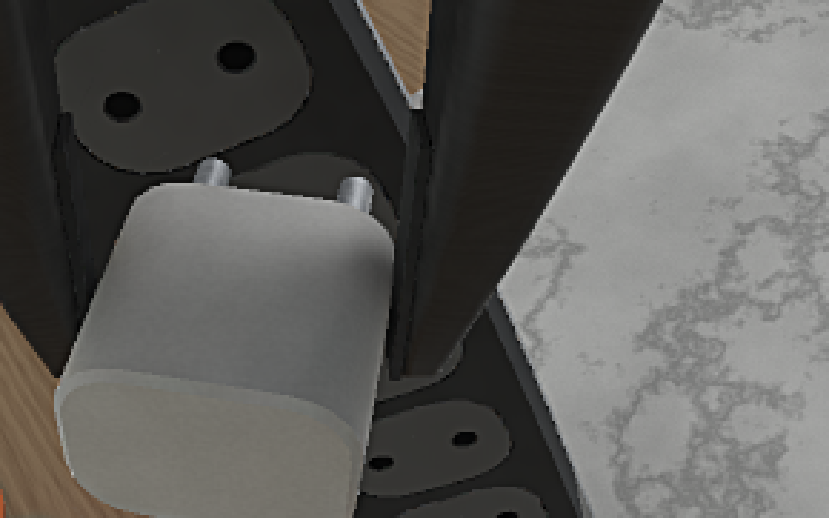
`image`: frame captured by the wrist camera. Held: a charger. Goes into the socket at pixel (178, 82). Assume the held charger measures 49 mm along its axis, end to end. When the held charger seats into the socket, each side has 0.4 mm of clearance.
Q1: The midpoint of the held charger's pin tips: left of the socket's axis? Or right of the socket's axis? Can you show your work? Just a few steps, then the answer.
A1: Tip at x=285, y=177, socket at x=178, y=82
Gap along the axis ≈ 21.9 mm
Pushed straight in, it lands at x=276, y=81
Its miss has a component of 97.6 px right
Scale that way ≈ 6.87 px/mm
Offset = 97.6 / 6.87 = 14.2 mm
Answer: Right
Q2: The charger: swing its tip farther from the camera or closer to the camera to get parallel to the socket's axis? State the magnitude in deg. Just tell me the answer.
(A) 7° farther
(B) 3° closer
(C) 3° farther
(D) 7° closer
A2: B
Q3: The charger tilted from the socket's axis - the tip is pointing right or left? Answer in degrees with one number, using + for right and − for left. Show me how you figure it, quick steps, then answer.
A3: Tip at x=285, y=177
30 mm back along its center line: x=240, y=338
If it were straight, that would be at x=300, y=349
The difference has a component of 59.8 px left
At about 8.71 px/mm, that's 59.8 / 8.71 = 6.9 mm
Its back end leans asin(6.9 / 30) = 13° that way, so its tip points right
Answer: +13
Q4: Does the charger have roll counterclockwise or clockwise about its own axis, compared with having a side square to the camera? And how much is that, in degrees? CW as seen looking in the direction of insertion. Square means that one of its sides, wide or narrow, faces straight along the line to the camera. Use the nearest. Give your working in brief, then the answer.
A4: Across its tip, its midline runs from x=200, y=167 to x=372, y=189
Square to the camera, that would run from x=200, y=154 to x=369, y=202
So it's rolled about 11° counterclockwise
Answer: 11° counterclockwise
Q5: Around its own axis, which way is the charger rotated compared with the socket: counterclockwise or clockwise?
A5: Clockwise
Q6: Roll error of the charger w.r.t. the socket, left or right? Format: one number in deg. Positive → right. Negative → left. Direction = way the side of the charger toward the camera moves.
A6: +26
